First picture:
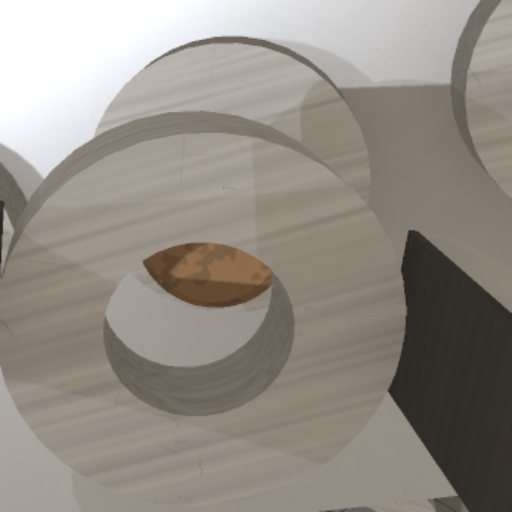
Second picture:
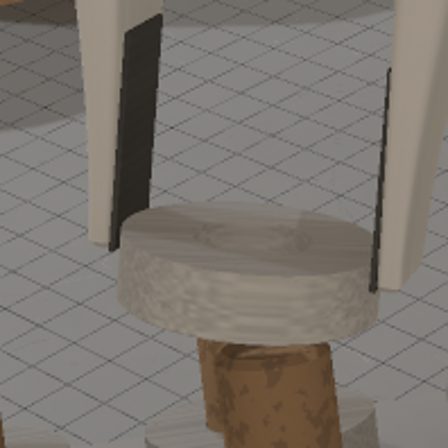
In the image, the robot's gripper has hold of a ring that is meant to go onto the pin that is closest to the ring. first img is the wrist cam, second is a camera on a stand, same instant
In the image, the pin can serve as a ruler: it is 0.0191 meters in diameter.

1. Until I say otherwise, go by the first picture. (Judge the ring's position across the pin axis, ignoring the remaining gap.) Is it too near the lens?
No
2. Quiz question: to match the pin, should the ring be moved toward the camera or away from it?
Toward it
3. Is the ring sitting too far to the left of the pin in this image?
Yes
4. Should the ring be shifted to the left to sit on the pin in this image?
No
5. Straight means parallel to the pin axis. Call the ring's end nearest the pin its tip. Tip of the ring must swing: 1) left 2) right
2
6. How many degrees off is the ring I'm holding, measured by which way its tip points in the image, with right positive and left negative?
-11.9°
